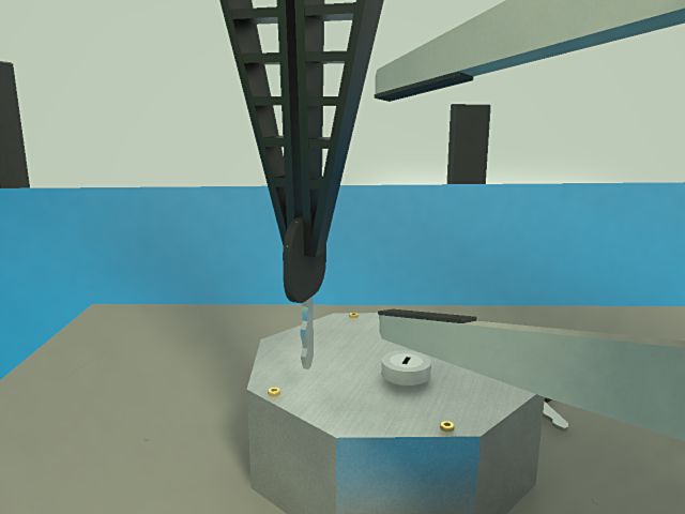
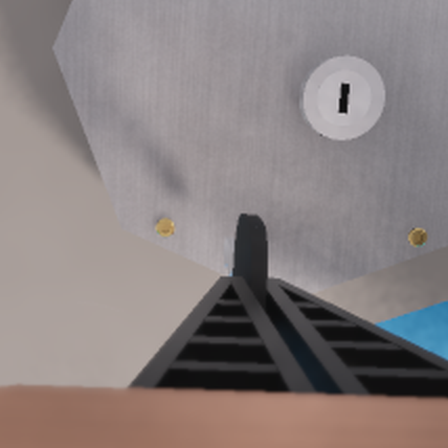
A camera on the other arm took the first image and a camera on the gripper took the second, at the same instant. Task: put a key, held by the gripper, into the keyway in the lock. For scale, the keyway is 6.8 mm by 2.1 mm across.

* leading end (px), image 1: x=307, y=367
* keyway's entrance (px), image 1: x=406, y=360
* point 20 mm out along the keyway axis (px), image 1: x=408, y=311
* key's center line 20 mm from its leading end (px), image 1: x=306, y=313
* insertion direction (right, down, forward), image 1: [0.00, 0.96, 0.26]
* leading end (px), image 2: x=227, y=249
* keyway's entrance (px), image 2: x=344, y=98
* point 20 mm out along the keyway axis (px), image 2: x=365, y=100
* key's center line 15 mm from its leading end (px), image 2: x=234, y=262
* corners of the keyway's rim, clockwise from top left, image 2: x=341, y=83, x=350, y=83, x=347, y=113, x=338, y=113
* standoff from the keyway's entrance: 8.2 mm
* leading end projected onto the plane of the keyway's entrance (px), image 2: x=224, y=242
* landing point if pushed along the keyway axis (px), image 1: x=307, y=389
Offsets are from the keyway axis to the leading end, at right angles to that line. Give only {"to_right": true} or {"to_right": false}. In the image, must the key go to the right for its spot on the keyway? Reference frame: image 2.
{"to_right": true}
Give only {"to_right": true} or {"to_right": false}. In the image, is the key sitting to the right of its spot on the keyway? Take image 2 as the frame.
{"to_right": false}
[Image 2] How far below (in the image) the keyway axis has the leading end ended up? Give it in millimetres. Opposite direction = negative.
33.9
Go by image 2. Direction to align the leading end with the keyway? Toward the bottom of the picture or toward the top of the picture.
up
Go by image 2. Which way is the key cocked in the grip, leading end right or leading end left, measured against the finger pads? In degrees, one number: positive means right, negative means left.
0
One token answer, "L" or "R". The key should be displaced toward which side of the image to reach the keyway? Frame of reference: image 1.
R
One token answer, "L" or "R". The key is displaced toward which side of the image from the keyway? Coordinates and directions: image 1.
L
